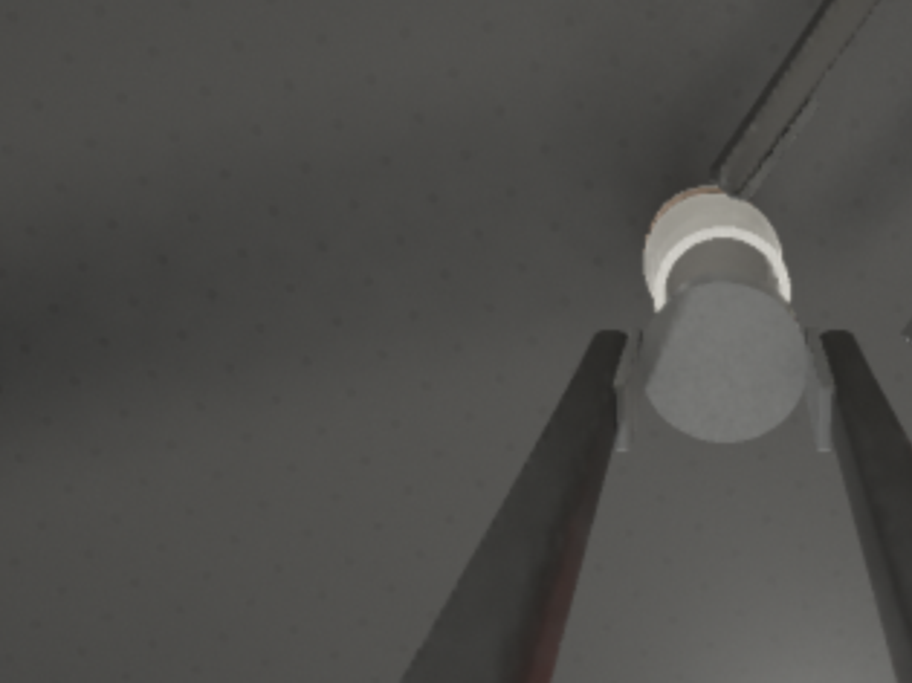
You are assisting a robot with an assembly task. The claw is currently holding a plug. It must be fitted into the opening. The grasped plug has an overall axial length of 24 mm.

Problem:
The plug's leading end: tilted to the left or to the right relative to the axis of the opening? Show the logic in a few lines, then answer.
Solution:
Leading end at (730, 322)
20 mm back along its center line: (724, 357)
If it were straight, that would be at (739, 354)
The difference has a component of 14.7 px to the left
At about 6.45 px/mm, that's 14.7 / 6.45 = 2.3 mm
Its rear end leans asin(2.3 / 20) = 7° that way, so its leading end points to the right
Final answer: Right
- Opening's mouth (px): (722, 295)
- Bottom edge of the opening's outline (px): (722, 351)
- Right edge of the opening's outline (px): (780, 294)
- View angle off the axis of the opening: 13°
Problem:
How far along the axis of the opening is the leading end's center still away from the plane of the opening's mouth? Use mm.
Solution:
Can't tell exactly from nearly end-on: about 16 to 35 mm. A side view would settle it.
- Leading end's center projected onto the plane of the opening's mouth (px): (720, 290)
